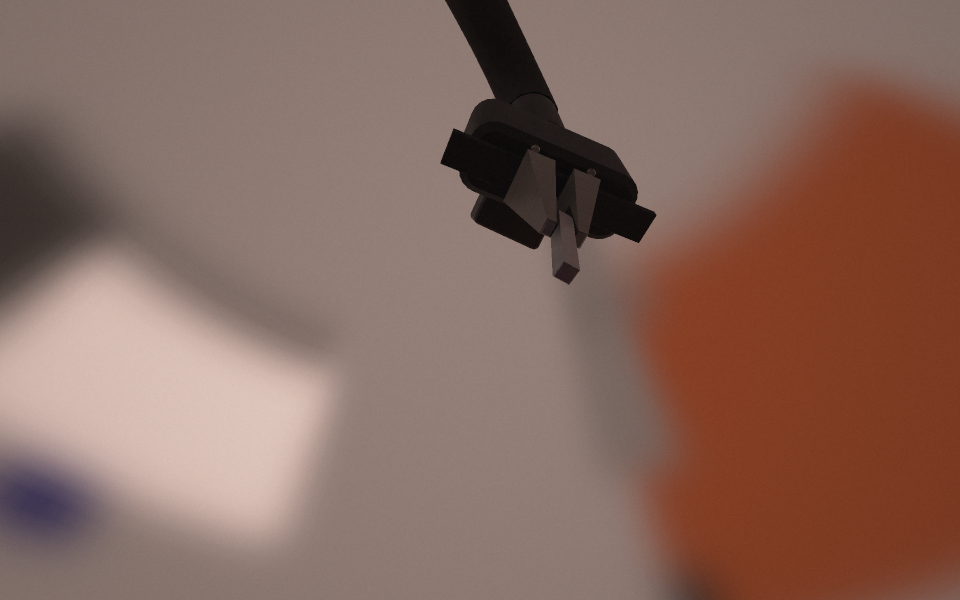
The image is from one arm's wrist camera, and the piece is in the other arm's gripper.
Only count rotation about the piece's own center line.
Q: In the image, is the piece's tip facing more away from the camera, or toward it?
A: Toward
